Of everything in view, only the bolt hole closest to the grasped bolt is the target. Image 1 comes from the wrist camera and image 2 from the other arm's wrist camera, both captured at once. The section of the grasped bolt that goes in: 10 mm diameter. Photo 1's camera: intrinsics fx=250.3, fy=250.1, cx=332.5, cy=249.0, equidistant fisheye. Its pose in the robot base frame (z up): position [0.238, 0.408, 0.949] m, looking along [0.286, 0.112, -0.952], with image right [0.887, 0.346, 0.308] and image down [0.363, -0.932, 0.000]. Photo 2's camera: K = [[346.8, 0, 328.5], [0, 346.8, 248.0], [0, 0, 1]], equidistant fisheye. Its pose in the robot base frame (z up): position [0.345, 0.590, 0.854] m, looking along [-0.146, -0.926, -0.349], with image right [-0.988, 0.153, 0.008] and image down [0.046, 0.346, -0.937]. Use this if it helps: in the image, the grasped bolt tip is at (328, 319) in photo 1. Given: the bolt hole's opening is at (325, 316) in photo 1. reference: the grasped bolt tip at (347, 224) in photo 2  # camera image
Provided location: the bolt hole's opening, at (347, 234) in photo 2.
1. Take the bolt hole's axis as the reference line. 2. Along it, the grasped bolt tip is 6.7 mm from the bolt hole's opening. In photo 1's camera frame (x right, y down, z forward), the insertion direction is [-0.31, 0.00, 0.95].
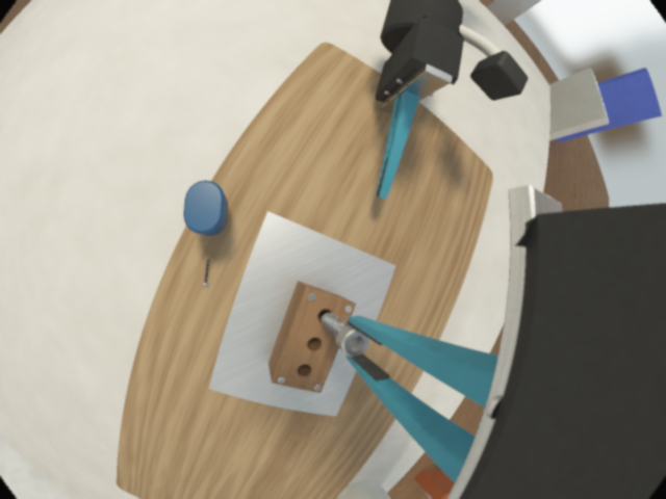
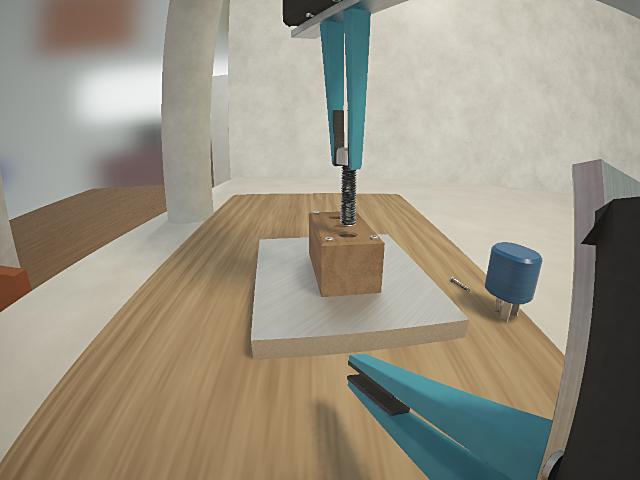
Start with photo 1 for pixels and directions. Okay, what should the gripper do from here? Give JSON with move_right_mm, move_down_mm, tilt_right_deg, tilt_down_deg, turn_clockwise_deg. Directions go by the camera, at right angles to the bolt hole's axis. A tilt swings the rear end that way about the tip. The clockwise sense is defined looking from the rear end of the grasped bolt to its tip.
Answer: {"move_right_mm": -0.1, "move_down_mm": 0.0, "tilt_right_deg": 0, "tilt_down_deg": 0, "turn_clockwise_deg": 0}

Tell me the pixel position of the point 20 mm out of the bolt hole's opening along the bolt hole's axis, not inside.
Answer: (334, 324)

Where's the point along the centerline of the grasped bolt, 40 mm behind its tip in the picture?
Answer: (350, 338)

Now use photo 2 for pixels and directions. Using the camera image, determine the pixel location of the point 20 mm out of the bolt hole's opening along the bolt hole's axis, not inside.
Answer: (348, 204)

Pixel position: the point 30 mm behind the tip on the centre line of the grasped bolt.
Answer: (348, 178)

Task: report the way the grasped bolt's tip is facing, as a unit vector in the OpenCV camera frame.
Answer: [-0.01, 0.94, 0.35]

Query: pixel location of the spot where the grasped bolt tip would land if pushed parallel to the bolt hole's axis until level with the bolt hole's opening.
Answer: (347, 234)

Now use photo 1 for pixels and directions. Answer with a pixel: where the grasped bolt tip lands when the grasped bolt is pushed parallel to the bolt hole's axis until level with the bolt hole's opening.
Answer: (325, 316)
